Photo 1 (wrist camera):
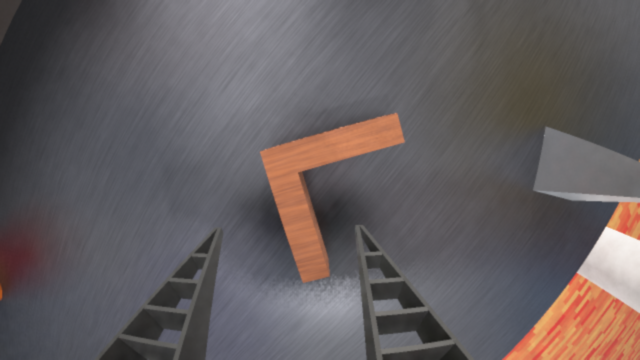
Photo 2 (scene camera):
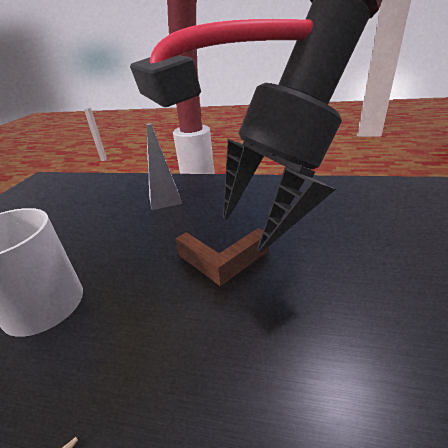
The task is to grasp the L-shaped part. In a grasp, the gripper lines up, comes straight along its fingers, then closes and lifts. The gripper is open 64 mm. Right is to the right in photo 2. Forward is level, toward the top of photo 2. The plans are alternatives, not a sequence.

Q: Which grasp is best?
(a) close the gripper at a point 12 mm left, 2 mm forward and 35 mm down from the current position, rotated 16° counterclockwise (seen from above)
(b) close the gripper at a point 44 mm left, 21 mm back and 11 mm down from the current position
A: (a)
